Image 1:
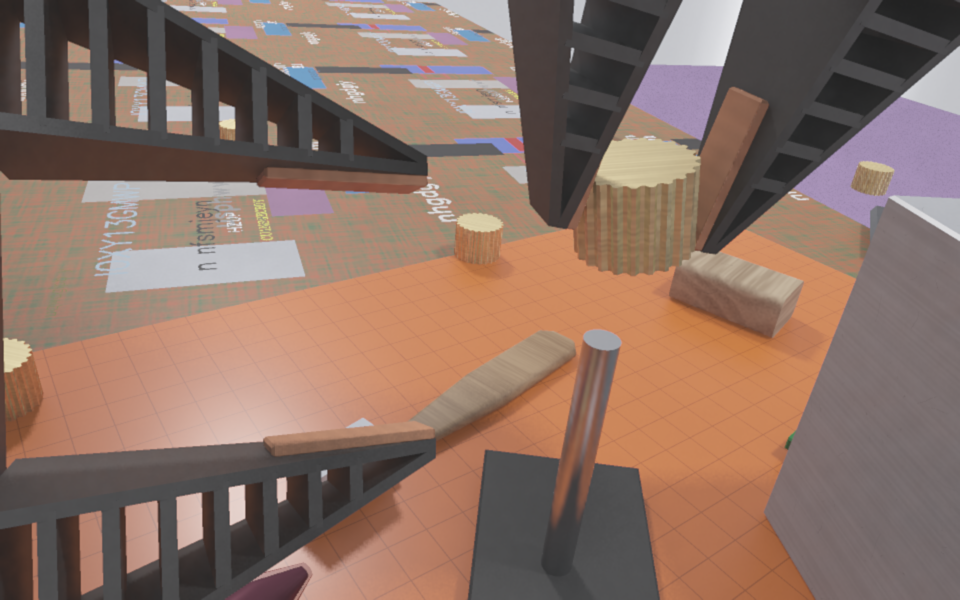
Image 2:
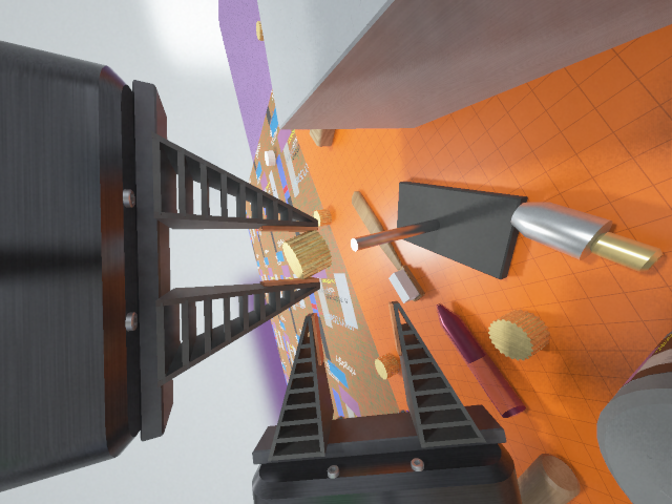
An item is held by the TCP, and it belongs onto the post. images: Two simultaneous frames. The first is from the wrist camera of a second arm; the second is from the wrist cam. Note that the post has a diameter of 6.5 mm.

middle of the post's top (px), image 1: (602, 339)
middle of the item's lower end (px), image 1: (633, 245)
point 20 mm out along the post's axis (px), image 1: (624, 231)
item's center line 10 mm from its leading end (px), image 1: (633, 186)
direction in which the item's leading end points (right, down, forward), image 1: [0.11, 0.83, 0.54]
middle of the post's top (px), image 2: (354, 244)
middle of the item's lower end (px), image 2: (320, 248)
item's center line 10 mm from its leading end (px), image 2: (301, 257)
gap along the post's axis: 17.4 mm
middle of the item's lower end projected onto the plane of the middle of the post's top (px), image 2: (352, 240)
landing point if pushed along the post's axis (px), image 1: (613, 337)

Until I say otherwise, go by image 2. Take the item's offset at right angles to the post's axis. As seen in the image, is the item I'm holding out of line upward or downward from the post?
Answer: upward

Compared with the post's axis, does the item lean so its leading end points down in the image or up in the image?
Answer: up
